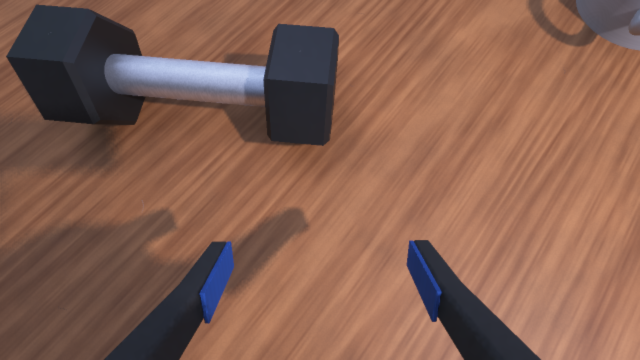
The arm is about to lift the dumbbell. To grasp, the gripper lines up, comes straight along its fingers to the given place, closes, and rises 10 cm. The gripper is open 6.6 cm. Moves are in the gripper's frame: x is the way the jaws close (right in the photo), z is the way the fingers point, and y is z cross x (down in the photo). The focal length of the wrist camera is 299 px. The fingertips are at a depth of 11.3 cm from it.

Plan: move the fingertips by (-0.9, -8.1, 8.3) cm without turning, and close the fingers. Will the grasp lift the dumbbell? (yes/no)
no

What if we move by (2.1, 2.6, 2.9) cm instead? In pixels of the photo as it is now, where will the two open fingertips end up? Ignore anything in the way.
(295, 263) and (427, 262)

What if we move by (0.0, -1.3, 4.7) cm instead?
(255, 179) and (384, 178)

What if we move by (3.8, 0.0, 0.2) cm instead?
(334, 250) and (506, 249)

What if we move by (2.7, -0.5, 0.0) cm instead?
(304, 242) and (481, 241)
